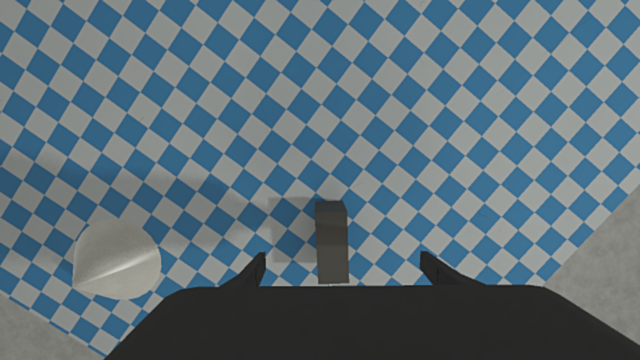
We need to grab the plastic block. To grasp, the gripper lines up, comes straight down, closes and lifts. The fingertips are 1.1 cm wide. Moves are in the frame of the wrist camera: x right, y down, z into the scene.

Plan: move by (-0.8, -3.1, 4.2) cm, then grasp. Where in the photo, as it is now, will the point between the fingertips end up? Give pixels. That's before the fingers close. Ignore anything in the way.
(327, 199)

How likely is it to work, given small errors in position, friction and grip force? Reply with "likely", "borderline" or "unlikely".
borderline
